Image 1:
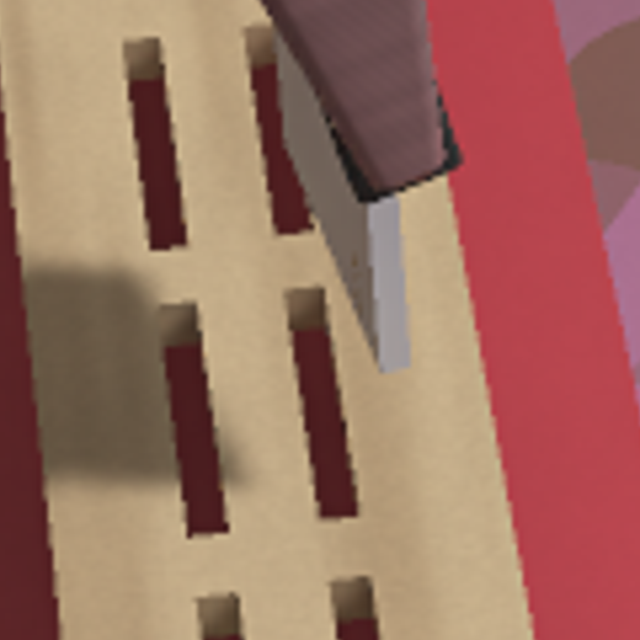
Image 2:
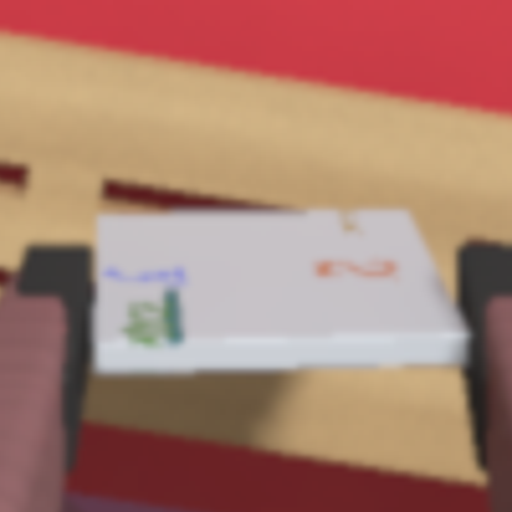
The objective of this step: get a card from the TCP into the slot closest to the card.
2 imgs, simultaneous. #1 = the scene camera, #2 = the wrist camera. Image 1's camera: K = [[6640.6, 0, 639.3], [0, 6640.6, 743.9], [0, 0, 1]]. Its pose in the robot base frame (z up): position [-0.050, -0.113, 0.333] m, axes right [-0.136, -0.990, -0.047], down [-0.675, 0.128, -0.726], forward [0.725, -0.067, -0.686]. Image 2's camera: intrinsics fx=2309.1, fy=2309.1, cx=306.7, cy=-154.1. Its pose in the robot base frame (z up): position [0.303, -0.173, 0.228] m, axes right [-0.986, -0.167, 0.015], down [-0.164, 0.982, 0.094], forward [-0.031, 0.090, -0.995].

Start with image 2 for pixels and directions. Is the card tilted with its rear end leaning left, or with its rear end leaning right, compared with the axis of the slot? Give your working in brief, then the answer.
Leading end at [252, 224]
30 mm back along its center line: [281, 345]
If it were straight, that would be at [249, 344]
The difference has a component of 32.4 px right
At about 15.44 px/mm, that's 32.4 / 15.44 = 2.1 mm
Its rear end leans asin(2.1 / 30) = 4° that way, so its leading end points left
Final answer: right

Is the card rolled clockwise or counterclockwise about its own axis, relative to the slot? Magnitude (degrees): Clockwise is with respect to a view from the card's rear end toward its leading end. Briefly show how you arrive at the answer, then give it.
Across its leading end, its midline runs from [97, 227] to [406, 221]
Matched to the slot, that would run from [99, 202] to [403, 246]
So it's rolled about 9° counterclockwise
Final answer: counterclockwise, 9 degrees

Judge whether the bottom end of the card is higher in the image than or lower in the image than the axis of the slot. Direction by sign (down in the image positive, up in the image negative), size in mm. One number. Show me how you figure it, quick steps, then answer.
Leading end at [252, 224], slot at [246, 217]
Gap along the axis ≈ 12.5 mm
Pushed straight in, it lands at [254, 186]
Its miss has a component of 31.5 px up in the image
Scale that way ≈ 11.8 px/mm
Offset = 31.5 / 11.8 = 2.7 mm
Final answer: -2.7
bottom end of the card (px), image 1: [346, 255]
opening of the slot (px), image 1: [321, 400]
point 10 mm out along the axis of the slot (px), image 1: [309, 287]
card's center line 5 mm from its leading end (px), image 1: [342, 200]
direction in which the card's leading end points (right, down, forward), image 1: [0.03, 0.68, 0.73]
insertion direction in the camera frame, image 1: [0.05, 0.73, 0.69]
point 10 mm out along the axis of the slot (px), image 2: [245, 249]
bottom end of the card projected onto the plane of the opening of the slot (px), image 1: [361, 397]
